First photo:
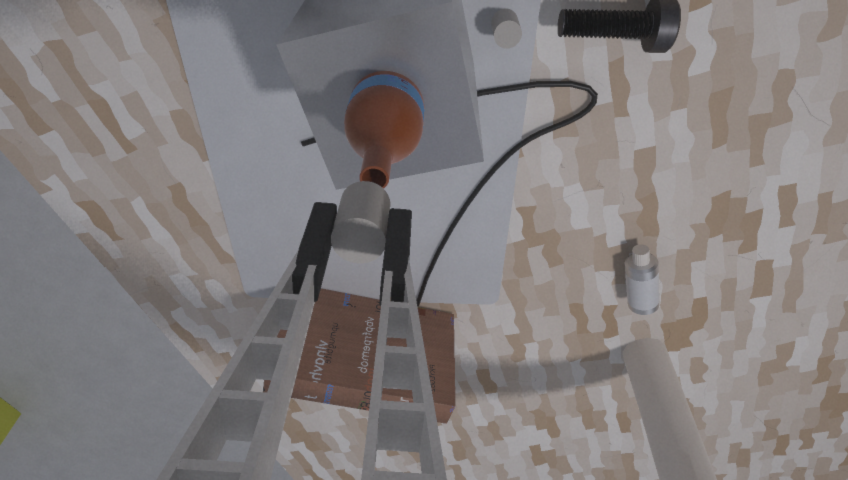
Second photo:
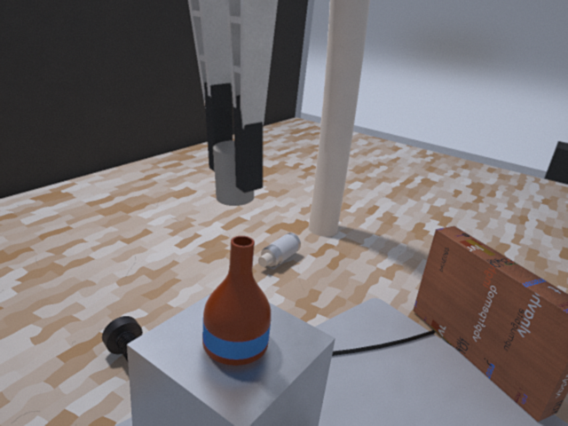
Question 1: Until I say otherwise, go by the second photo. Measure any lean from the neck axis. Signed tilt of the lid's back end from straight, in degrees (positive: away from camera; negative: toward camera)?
-2°
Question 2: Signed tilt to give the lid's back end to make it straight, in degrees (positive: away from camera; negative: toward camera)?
+2°
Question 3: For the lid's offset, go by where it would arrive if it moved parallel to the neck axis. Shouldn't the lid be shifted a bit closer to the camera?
No
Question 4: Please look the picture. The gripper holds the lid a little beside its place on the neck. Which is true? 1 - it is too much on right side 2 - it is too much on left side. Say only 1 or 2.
2
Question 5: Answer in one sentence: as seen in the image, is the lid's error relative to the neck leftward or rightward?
Its error is leftward.
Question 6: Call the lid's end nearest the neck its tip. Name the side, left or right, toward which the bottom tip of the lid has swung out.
right
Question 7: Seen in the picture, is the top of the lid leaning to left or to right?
left
